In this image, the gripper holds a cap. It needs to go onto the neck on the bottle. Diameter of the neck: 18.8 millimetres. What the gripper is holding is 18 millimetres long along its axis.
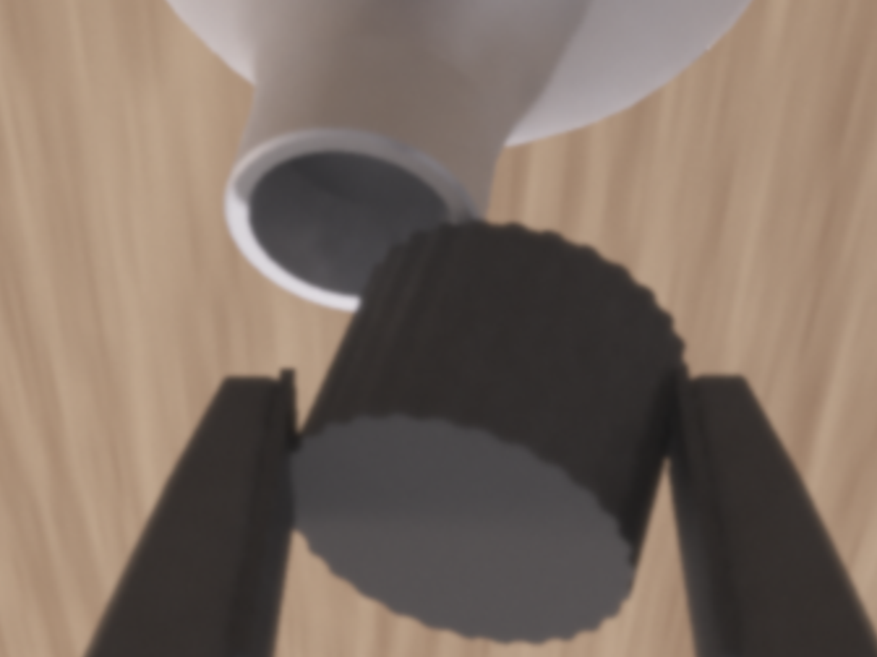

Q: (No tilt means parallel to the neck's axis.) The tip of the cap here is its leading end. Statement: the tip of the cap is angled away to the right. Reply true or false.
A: true
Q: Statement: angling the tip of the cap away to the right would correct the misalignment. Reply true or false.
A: false
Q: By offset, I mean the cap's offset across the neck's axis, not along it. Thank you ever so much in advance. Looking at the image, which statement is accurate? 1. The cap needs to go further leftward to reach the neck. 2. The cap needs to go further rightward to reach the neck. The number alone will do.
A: 1
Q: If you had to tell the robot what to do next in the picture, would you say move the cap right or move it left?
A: I'd say move it left.
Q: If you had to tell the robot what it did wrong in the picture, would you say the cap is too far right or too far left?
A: I'd say it's too far right.
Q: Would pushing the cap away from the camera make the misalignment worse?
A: Yes
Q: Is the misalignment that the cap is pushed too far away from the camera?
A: Yes
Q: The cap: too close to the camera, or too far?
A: Too far
